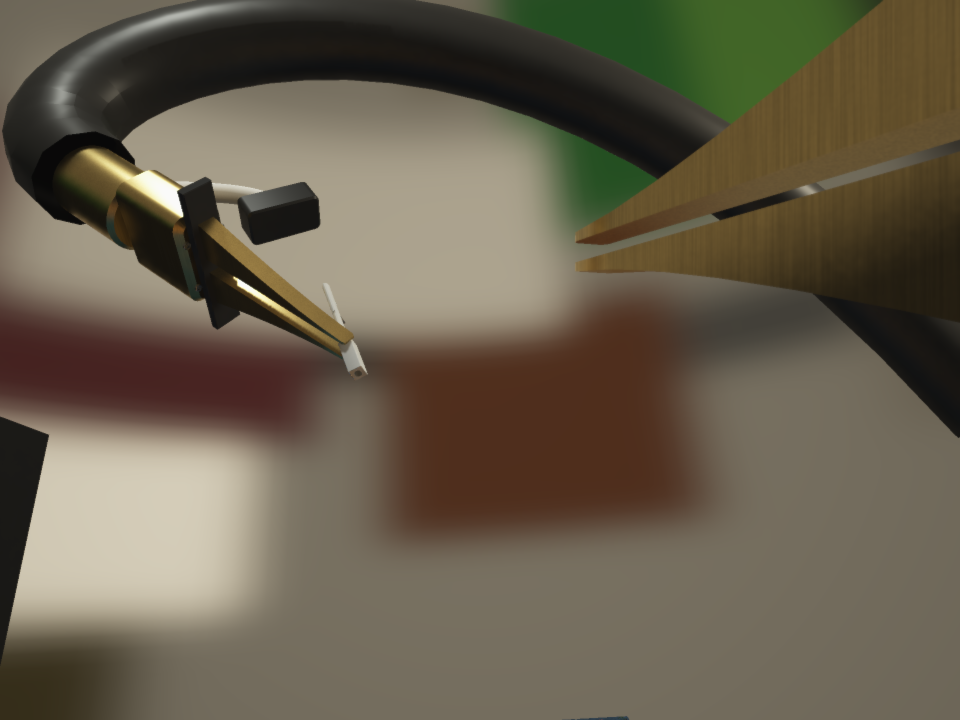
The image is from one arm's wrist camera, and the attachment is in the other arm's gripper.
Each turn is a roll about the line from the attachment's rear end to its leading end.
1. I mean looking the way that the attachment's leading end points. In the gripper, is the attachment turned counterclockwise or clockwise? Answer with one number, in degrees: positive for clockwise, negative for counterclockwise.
+23

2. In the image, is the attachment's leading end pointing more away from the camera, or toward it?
Toward
